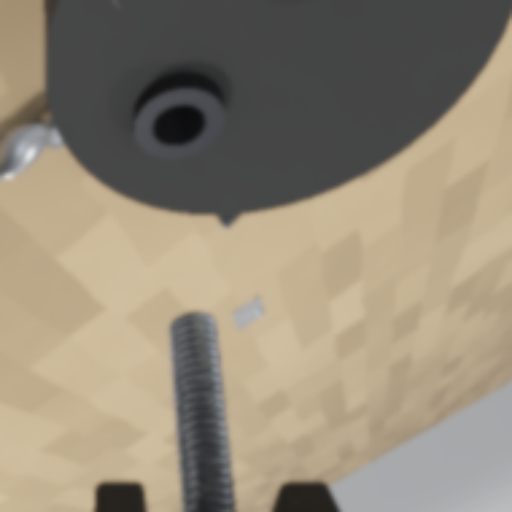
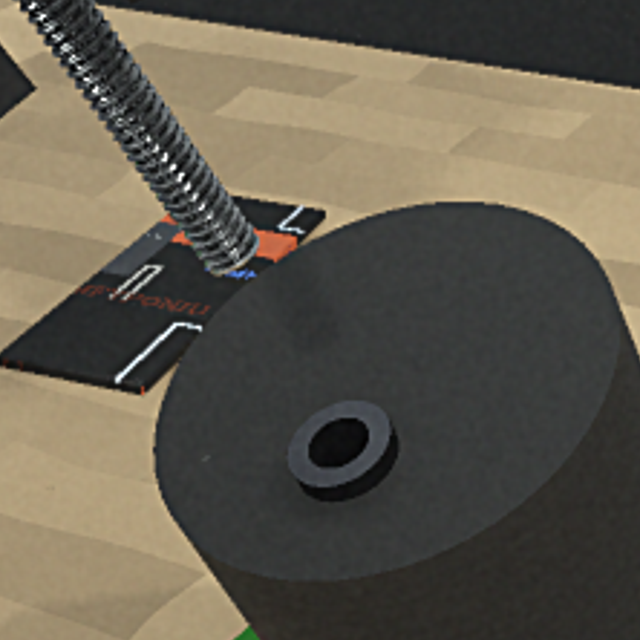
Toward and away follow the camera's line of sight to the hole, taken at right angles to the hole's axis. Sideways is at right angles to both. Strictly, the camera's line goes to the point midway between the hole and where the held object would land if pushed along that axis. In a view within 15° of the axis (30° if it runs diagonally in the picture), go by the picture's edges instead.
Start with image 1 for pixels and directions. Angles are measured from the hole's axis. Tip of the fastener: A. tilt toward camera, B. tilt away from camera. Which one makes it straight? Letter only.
A

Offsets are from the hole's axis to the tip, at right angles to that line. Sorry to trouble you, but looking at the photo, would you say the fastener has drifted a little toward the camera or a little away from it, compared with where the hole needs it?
away
